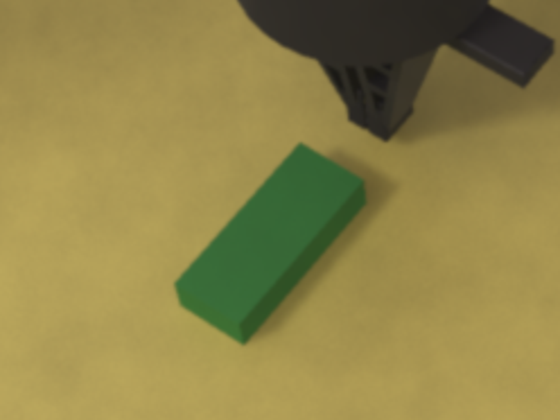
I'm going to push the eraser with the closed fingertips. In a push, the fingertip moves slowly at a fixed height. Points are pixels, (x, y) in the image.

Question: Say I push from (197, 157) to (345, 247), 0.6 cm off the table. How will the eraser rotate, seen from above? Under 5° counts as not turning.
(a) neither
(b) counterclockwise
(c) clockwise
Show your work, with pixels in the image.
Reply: In the image, it goes mostly right.
The center of mass is at (272, 242).
The push's line passes above the center of mass.
Pushing right, above the center of mass, turns it clockwise.
Answer: c
